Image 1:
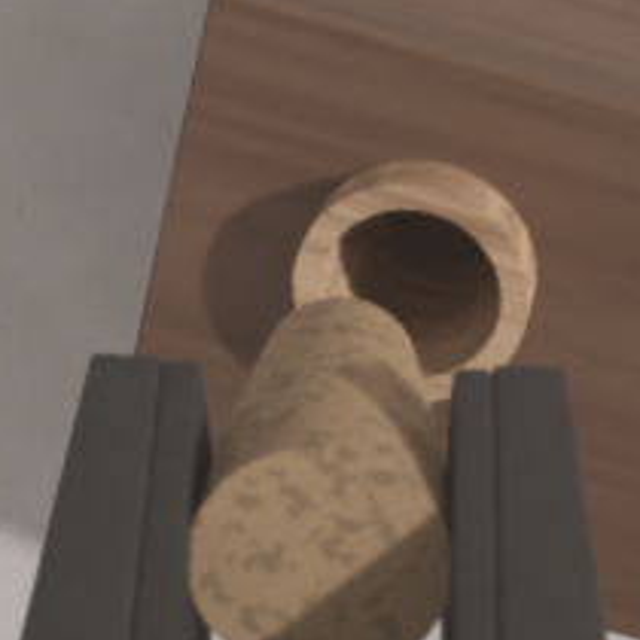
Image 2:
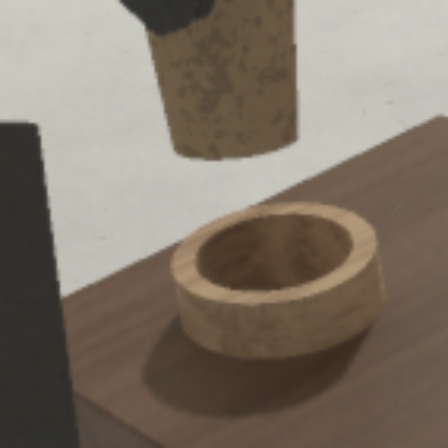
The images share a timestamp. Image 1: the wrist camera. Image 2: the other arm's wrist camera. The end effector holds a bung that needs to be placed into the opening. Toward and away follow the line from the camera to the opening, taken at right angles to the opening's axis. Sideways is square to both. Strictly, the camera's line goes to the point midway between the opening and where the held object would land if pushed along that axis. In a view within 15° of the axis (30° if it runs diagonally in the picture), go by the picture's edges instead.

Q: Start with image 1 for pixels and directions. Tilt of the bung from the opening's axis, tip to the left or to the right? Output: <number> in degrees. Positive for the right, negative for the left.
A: -7

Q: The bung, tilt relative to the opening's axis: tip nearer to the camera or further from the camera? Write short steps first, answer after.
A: Tip at (339, 369)
30 mm back along its center line: (321, 549)
If it were straight, that would be at (243, 581)
The difference has a component of 55.9 px nearer to the camera
At about 13.37 px/mm, that's 55.9 / 13.37 = 4.2 mm
Its back end leans asin(4.2 / 30) = 8° that way, so its tip points further from the camera
Final answer: Further

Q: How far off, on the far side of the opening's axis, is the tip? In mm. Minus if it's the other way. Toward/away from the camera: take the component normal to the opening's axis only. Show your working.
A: Image 1: tip at (339, 369), opening at (409, 295)
Image 2: tip at (236, 142), opening at (273, 251)
Let g be the gap along the axis, d the offset away from image 1's camera, and s the offset to the right in image 1
s ≈ -2.8 mm
In image 1 it looks 7.2 mm out along the axis: 0.43 g + 0.9 d + 0.02 s = 7.2
In image 2 it looks 10.2 mm out along the axis: 0.89 g - 0.41 d + 0.21 s = 10.2
Solving: g = 13.0 mm, d = 1.9 mm
Final answer: 1.9
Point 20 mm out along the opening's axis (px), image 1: (365, 406)
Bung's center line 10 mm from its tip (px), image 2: (221, 36)
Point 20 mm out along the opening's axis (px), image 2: (238, 56)
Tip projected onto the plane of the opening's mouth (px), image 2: (258, 268)
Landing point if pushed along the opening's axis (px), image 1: (370, 300)
